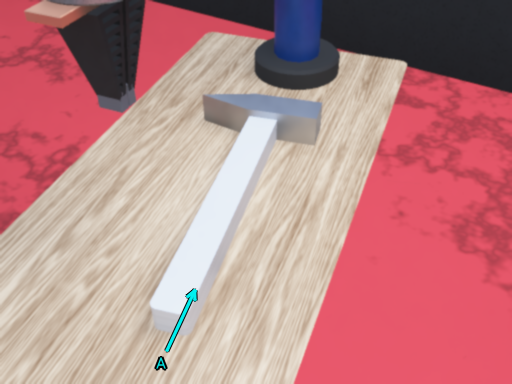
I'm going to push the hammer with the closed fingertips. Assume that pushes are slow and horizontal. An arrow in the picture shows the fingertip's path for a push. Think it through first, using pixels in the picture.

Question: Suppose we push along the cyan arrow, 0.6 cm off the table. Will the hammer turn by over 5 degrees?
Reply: Center of mass: (266, 126)
Path: (167, 350) to (194, 290)
Looking along the push, its line passes 0.1 cm right of the center of mass.
That leaves almost no lever to turn it.
Answer: No
